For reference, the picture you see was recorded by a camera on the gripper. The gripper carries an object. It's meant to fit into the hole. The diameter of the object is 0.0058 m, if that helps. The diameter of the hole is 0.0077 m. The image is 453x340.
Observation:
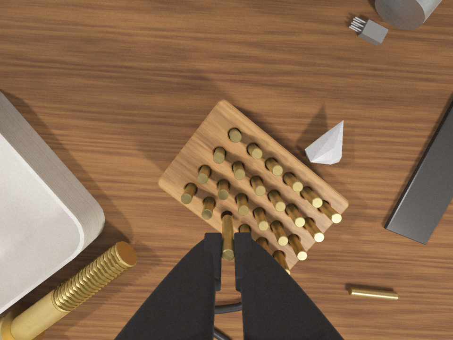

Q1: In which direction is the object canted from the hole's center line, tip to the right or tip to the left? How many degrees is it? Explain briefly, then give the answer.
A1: Tip at (227, 219)
30 mm back along its center line: (228, 248)
If it were straight, that would be at (227, 243)
The difference has a component of 0.1 px to the right
At about 2.2 px/mm, that's 0.1 / 2.2 = 0.0 mm
Its back end leans asin(0.0 / 30) = 0° that way
=> 0°
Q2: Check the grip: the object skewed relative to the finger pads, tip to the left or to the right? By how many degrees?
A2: 0°
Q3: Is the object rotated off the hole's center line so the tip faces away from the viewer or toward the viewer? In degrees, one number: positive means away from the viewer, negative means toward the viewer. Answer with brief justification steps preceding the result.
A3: If it were straight, the object would be seen about 21° from end-on
It's seen about 26° from end-on
Its back end leans 26 - 21 = 5° away from the viewer, so its tip points toward the viewer
=> -5
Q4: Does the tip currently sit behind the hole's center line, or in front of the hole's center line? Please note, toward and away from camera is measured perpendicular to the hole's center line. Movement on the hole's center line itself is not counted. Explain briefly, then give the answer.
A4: Tip at (227, 219), hole at (227, 216)
Gap along the axis ≈ 12.6 mm
Pushed straight in, it lands at (227, 211)
Its miss has a component of 5.3 px toward the viewer
Scale that way ≈ 1.57 px/mm
Offset = 5.3 / 1.57 = 3.4 mm
=> In front
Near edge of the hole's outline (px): (227, 210)
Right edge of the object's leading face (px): (232, 219)
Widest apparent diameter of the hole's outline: 13 px
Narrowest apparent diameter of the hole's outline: 12 px
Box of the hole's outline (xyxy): [220, 210, 233, 222]
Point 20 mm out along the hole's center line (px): (227, 230)
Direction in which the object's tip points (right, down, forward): [0.00, -0.28, 0.96]
